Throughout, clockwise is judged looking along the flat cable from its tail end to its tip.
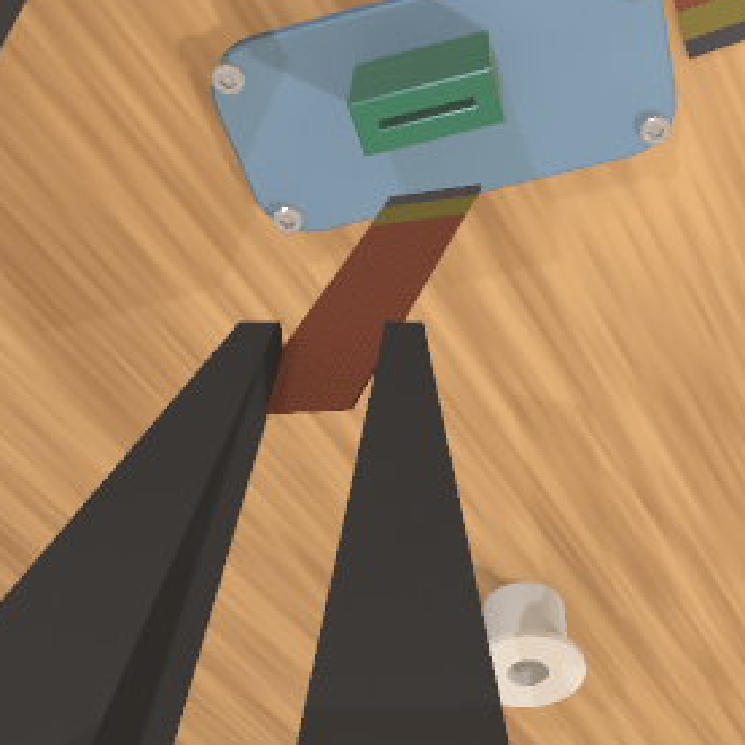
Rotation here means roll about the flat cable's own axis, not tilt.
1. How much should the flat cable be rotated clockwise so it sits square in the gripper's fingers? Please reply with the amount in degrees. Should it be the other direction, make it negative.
16
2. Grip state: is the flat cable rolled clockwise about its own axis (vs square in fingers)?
No
